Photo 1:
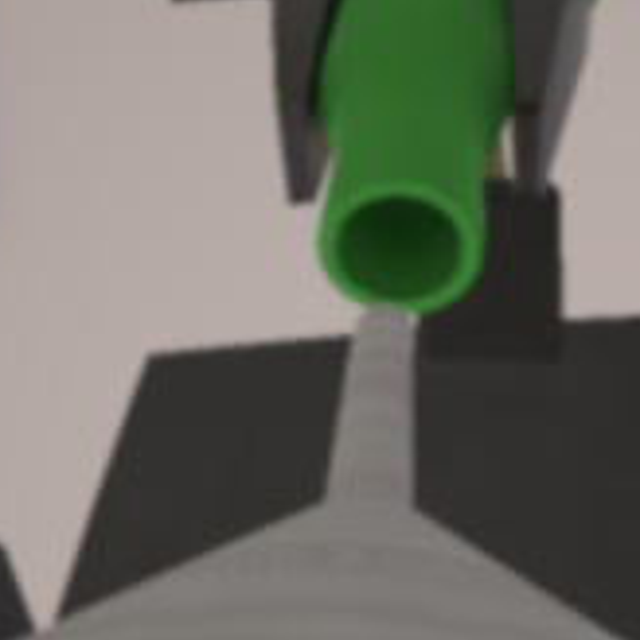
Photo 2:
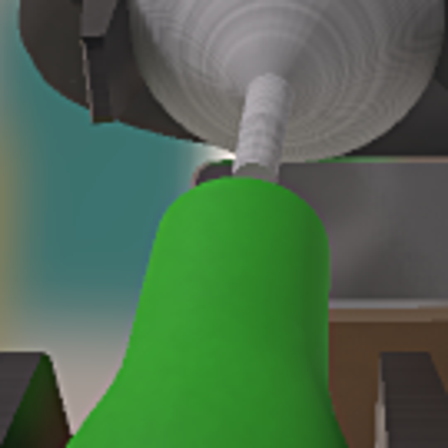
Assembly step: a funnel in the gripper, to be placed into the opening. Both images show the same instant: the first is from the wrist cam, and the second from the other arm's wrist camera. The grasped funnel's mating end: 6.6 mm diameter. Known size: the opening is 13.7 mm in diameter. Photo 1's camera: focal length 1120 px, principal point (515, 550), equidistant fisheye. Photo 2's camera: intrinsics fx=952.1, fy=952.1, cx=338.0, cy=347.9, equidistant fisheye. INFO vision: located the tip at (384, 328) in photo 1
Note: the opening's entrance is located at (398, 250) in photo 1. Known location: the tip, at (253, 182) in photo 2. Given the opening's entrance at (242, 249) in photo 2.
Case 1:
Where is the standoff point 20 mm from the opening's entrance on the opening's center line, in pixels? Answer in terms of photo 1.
(387, 368)
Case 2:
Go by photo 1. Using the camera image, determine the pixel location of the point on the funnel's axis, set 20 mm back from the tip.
(371, 472)
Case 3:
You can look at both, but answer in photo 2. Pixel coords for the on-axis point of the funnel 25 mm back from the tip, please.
(269, 98)
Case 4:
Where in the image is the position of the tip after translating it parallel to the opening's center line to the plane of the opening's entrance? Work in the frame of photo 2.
(241, 270)
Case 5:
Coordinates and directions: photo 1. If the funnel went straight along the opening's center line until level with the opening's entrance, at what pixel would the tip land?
(394, 229)
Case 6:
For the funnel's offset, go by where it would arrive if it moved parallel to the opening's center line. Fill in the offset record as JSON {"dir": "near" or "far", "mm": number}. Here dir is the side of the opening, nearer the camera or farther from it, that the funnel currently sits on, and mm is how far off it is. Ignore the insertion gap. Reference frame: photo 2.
{"dir": "far", "mm": 2.6}
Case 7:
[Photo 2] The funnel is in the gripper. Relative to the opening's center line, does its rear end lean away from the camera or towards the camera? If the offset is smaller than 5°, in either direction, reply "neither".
neither
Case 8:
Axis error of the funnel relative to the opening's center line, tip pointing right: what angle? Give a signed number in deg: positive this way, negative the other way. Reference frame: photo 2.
-1
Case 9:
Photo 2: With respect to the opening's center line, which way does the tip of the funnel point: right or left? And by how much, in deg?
1° left
